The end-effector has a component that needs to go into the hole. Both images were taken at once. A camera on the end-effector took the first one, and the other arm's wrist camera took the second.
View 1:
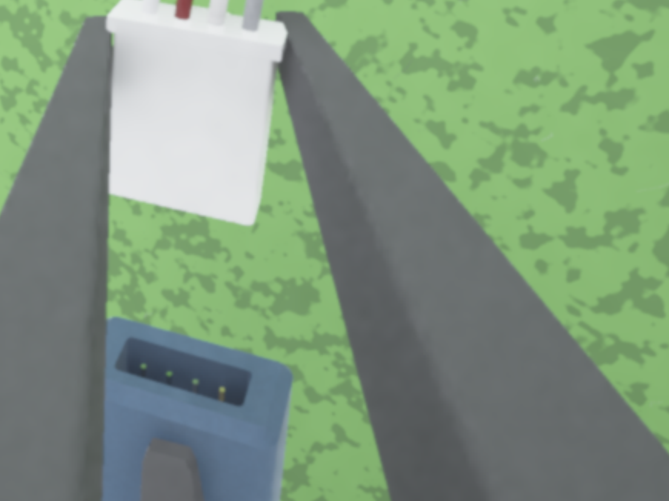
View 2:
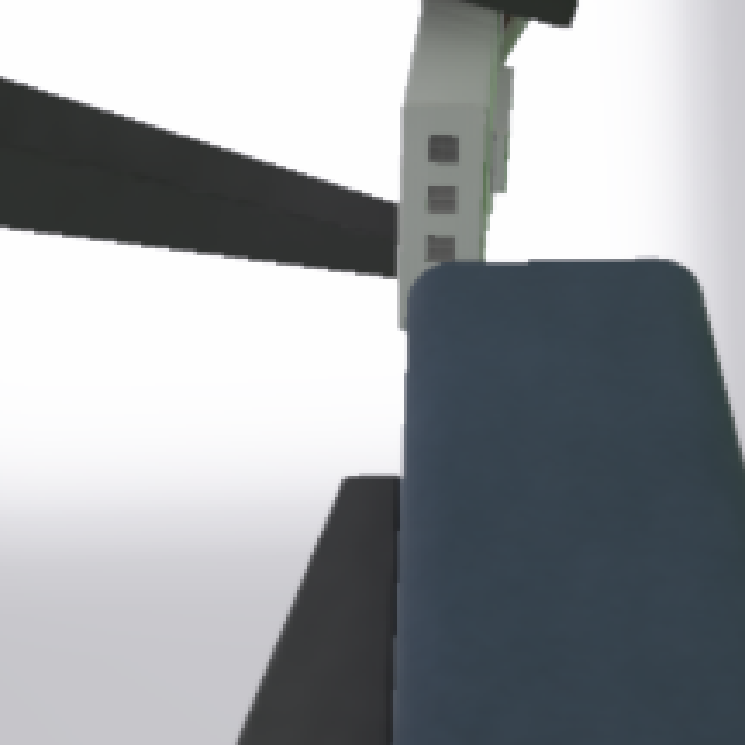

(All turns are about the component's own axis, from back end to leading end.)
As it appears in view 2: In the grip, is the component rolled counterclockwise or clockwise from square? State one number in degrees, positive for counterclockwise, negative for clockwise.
+16
